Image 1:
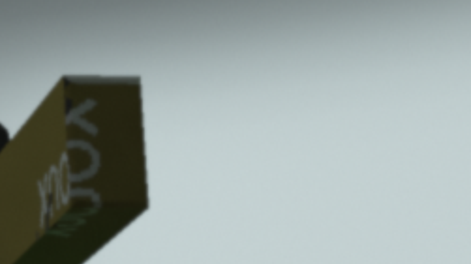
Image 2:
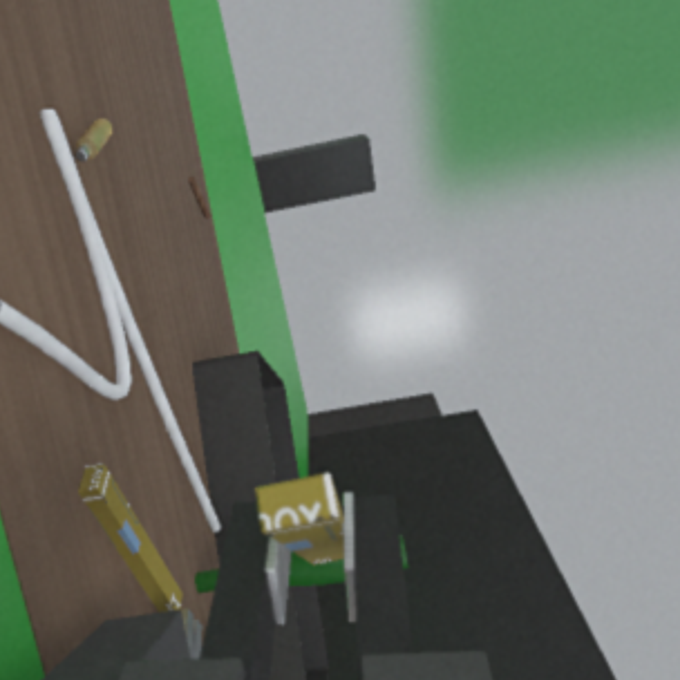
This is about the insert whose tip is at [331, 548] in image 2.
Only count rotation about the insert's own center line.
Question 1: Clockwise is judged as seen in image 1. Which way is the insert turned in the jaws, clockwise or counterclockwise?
Clockwise
